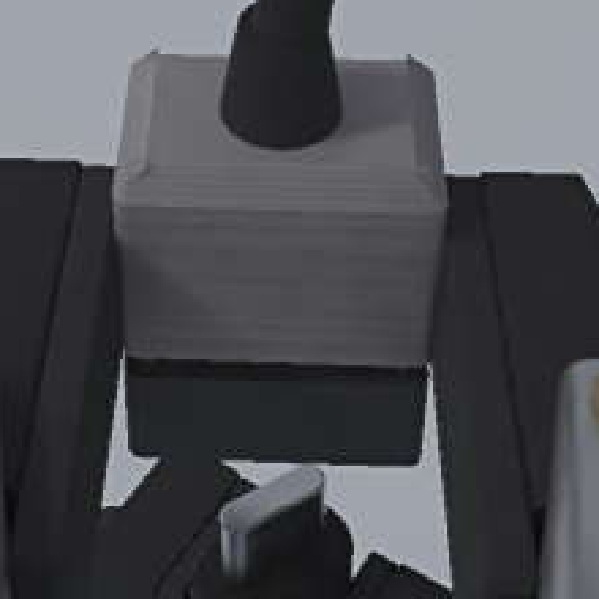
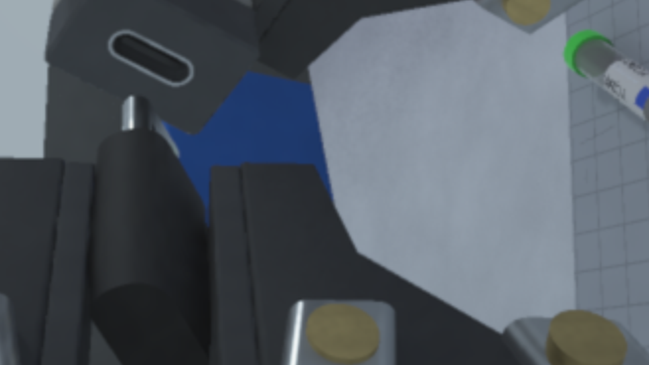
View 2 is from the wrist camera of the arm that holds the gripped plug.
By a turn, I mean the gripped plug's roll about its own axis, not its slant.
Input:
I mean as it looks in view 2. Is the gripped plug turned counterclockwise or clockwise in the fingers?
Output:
counterclockwise
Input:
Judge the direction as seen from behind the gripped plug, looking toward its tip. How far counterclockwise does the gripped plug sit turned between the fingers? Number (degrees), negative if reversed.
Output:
26
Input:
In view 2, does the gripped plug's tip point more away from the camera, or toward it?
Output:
away
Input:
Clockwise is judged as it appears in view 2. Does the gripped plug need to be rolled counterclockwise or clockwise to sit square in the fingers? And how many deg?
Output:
26° clockwise
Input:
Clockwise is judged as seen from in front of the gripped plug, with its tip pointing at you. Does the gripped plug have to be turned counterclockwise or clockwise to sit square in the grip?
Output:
counterclockwise
